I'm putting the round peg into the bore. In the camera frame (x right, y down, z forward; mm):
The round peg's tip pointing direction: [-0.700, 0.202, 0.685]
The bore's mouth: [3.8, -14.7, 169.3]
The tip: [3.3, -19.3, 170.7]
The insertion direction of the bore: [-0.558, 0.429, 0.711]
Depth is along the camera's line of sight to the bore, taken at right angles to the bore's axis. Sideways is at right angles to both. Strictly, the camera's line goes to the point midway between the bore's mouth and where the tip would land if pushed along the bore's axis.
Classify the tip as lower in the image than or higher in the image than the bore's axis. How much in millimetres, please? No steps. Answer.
3.8 mm higher

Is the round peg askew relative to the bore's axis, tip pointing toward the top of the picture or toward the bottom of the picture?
Up

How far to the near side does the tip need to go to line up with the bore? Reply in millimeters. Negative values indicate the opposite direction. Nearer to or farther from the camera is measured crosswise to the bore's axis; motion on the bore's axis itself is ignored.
3.0
